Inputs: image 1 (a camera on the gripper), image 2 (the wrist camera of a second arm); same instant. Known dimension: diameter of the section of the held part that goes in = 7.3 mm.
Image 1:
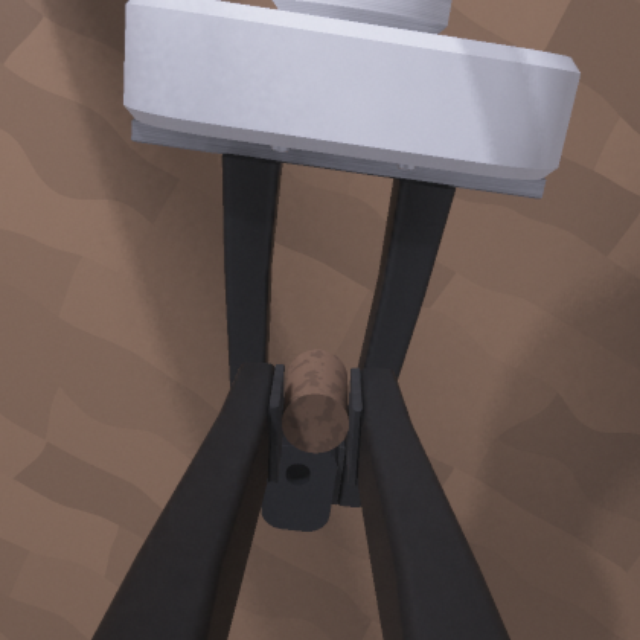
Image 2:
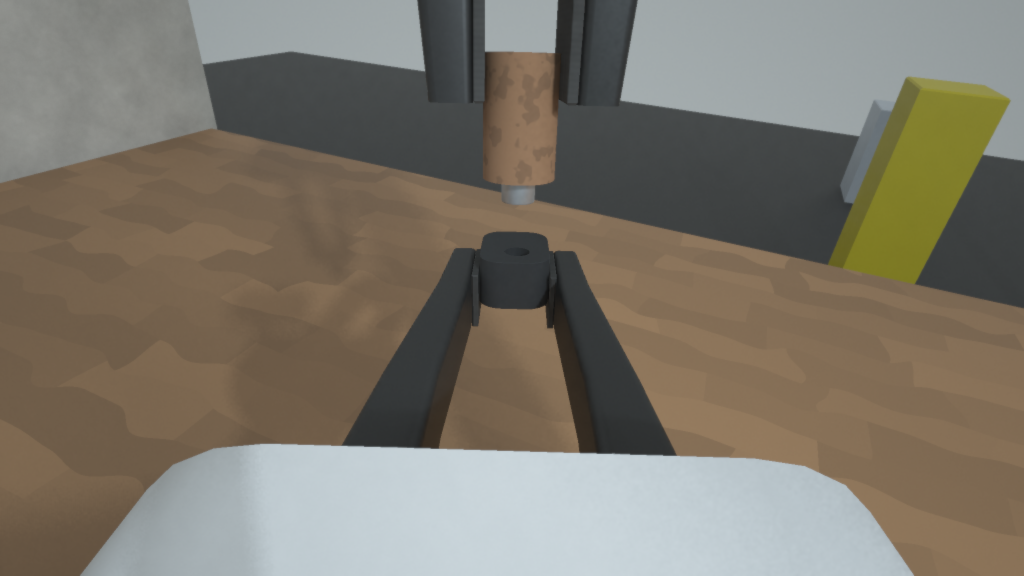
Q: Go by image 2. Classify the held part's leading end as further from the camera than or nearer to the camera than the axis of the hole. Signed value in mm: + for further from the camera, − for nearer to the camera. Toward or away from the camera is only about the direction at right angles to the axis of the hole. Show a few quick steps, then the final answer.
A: Image 2: tip at (517, 201), hole at (517, 251)
Image 1: tip at (317, 369), hole at (298, 474)
Let g be the gap along the axis, d the offset away from image 2's camera, and s the offset to the right in image 2
s ≈ -0.2 mm
In image 2 it looks 11.1 mm out along the axis: 0.94 g + 0.33 d = 11.1
In image 1 it looks -27.8 mm out along the axis: 0.53 g + 0.85 d - 0.05 s = -27.8
Solving: g = 29.8 mm, d = -51.3 mm
Answer: -51.3

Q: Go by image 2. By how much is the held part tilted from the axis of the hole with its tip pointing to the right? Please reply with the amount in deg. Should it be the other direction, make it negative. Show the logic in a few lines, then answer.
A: Tip at (517, 201)
30 mm back along its center line: (522, 52)
If it were straight, that would be at (522, 52)
The difference has a component of 0.1 px to the left
At about 5.04 px/mm, that's 0.1 / 5.04 = 0.0 mm
Its rear end leans asin(0.0 / 30) = 0° that way
Answer: 0

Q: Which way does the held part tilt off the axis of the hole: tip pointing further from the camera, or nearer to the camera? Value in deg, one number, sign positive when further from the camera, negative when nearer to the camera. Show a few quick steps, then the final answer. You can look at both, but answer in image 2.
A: If it were straight, the held part would be seen about 76° from end-on
It's seen about 76° from end-on
Its rear end leans 76 - 76 = 0°
Answer: 0
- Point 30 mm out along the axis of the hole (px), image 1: (294, 529)
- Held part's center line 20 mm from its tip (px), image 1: (316, 404)
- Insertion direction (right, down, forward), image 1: [0.00, -0.49, 0.87]
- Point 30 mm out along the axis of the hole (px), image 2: (520, 159)
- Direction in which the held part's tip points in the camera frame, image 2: [-0.03, 0.92, 0.39]
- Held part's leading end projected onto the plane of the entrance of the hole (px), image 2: (514, 322)
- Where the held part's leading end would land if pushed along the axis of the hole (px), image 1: (319, 326)

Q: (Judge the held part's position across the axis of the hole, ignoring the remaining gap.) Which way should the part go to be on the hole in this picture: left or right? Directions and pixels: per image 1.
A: left
